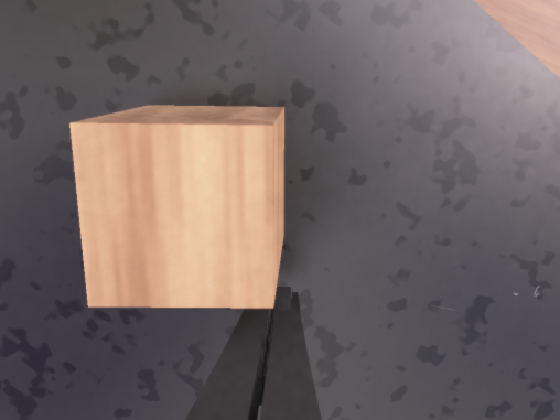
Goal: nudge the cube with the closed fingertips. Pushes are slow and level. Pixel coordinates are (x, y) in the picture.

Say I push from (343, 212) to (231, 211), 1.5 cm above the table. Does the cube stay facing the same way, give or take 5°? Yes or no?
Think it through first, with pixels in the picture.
In the picture, it goes mostly left.
The center of mass is at (201, 191). Projected to the push's height, it's at (207, 184).
The push's line passes below the center of mass.
Pushing left, below the center of mass, turns it clockwise.
Answer: No
